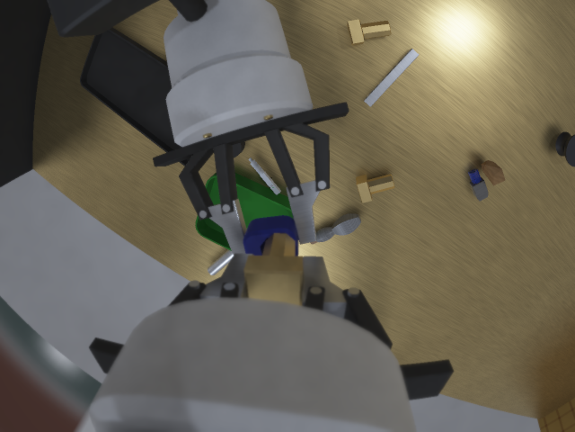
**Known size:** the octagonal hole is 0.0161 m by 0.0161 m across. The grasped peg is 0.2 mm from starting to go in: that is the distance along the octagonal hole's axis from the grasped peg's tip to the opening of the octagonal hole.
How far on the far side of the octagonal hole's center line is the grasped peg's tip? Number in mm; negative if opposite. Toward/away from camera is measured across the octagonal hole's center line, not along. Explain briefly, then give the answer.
Leading end at (280, 245), octagonal hole at (275, 250)
Gap along the axis ≈ 0.2 mm
Pushed straight in, it lands at (280, 245)
Its miss has a component of 5.5 px nearer to the camera
Scale that way ≈ 1.56 px/mm
Offset = 5.5 / 1.56 = 3.5 mm
So: -3.5
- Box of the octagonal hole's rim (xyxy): [260, 237, 290, 262]
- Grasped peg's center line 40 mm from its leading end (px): (274, 292)
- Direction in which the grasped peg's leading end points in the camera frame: [0.05, -0.41, 0.91]
